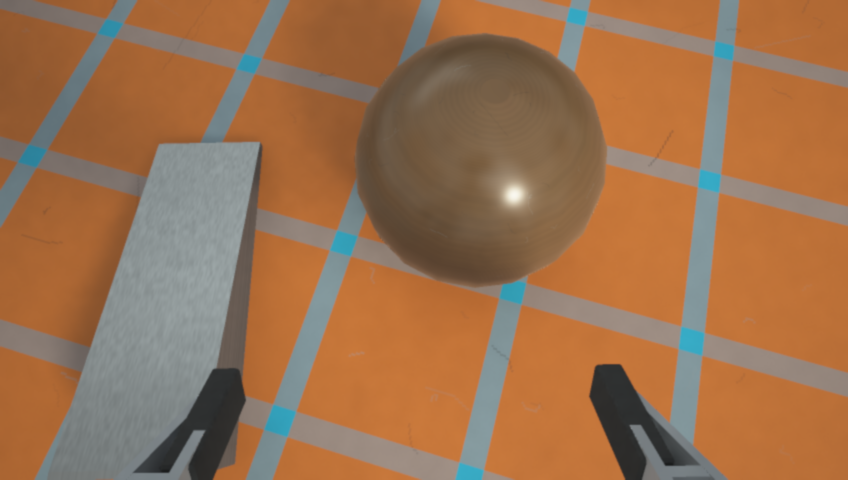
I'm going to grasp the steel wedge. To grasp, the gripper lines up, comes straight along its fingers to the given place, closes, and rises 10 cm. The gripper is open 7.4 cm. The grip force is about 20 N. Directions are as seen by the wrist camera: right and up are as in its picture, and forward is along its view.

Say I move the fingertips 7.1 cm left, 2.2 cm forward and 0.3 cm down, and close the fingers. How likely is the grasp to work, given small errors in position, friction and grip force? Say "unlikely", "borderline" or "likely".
unlikely

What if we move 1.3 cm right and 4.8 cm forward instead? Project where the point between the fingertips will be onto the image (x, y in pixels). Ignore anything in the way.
(462, 337)

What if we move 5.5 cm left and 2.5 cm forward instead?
(212, 354)
